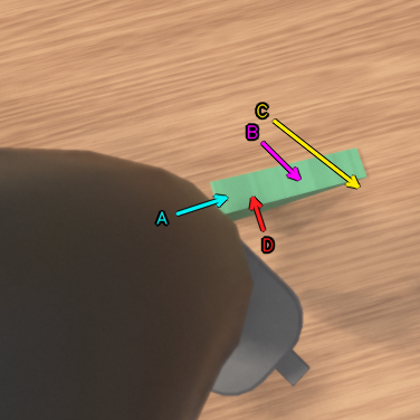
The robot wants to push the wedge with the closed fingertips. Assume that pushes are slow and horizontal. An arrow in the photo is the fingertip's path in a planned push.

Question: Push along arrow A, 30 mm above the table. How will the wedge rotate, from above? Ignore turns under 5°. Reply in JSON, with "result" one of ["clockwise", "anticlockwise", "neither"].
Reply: {"result": "neither"}
